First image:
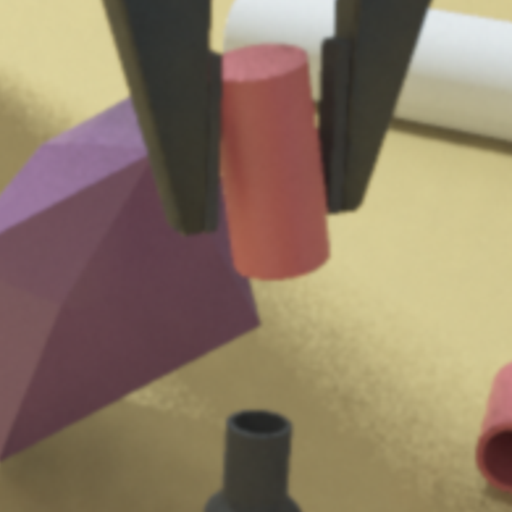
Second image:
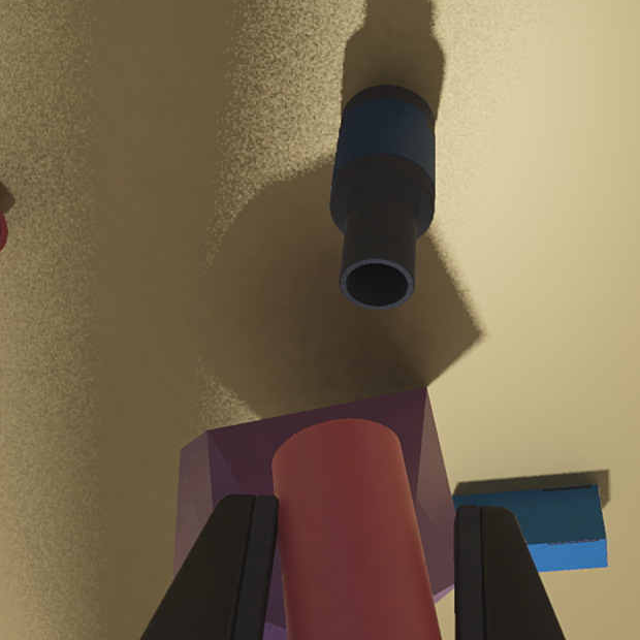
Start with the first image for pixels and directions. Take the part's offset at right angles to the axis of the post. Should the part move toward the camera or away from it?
toward
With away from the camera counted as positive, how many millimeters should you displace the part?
-3.0 mm
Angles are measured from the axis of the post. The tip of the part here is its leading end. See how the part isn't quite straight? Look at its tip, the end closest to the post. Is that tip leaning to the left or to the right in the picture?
Right
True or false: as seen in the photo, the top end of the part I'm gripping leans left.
True
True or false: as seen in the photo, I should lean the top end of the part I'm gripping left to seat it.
False
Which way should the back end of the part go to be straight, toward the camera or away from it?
Away from the camera, by 7°.
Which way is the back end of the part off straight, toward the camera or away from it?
Toward the camera, by 7°.
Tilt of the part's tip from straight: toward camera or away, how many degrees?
Away, 7°
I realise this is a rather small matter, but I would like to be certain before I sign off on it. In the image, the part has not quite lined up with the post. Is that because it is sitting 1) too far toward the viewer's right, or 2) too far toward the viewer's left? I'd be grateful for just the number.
1
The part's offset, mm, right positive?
1.9 mm
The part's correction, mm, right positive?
-1.9 mm
